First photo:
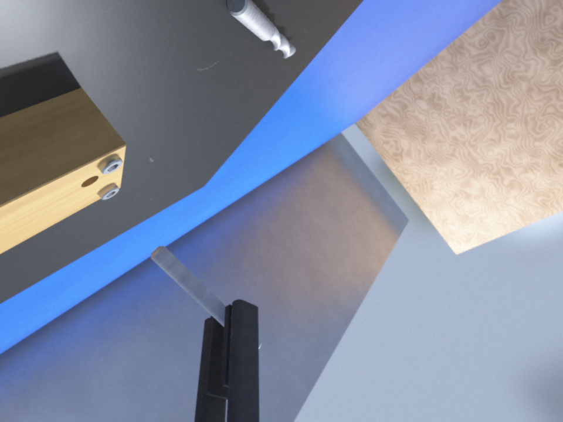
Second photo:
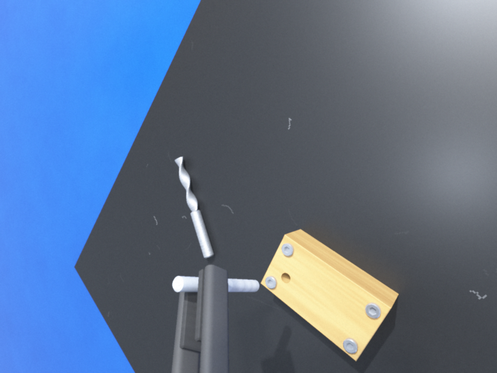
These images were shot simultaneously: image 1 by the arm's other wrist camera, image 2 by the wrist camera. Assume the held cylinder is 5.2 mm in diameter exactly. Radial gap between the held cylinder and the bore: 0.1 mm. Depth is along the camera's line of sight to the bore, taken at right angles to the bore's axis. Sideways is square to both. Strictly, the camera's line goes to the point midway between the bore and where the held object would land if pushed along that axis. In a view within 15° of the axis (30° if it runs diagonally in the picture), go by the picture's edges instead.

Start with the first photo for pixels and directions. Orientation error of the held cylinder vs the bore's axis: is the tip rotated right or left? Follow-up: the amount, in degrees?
left, 8°

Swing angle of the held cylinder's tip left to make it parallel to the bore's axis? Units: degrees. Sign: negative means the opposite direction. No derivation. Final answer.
-8

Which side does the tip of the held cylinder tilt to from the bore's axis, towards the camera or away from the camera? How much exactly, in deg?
towards, 15°

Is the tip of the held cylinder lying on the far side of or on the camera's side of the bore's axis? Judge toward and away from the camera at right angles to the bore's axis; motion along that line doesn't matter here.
far side

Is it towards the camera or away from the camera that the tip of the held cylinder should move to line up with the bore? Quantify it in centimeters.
towards, 0.29 cm
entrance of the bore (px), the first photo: [90, 181]
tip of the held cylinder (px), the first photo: [155, 250]
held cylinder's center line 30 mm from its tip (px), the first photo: [221, 313]
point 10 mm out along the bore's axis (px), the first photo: [111, 208]
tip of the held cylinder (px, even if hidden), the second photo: [255, 285]
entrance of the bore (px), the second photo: [285, 278]
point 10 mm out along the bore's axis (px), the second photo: [276, 283]
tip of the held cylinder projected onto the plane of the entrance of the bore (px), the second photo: [283, 271]
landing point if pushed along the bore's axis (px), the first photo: [99, 179]
